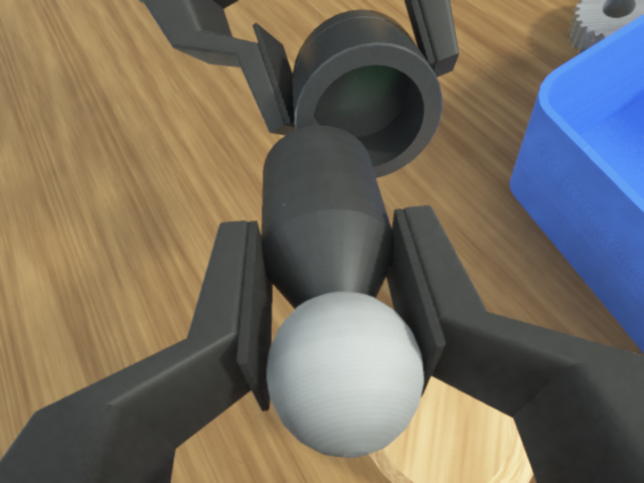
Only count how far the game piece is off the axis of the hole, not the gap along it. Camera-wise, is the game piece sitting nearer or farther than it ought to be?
farther
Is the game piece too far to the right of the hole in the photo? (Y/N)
N
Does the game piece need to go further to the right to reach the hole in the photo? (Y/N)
Y
